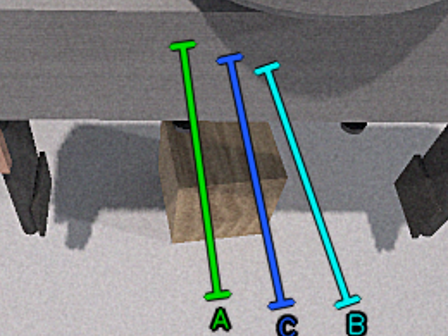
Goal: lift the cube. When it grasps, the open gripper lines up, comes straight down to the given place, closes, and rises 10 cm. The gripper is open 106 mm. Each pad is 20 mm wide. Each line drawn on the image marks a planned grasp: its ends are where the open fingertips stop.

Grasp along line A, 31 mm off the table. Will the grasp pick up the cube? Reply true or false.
true
